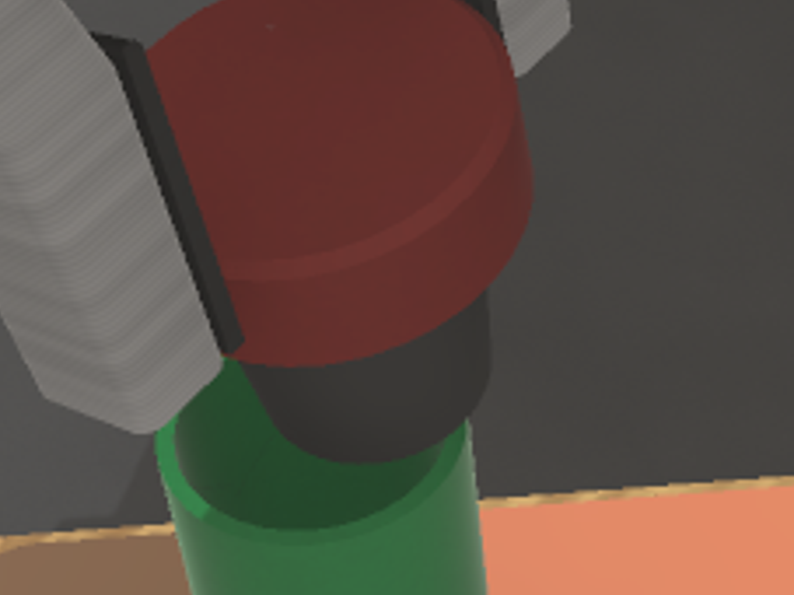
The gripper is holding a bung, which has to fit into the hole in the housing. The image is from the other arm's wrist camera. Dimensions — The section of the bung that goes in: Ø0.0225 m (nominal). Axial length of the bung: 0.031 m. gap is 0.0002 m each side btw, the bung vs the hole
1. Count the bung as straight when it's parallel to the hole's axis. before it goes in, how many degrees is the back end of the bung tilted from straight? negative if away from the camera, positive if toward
+6°
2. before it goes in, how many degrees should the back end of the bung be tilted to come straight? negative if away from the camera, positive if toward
-6°
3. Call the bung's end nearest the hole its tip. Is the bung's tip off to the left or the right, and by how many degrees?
The right, 5°
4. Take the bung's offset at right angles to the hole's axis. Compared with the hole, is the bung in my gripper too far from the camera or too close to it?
It's too far from the camera.
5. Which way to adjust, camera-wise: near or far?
Near.
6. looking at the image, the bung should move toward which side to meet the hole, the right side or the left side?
the left side
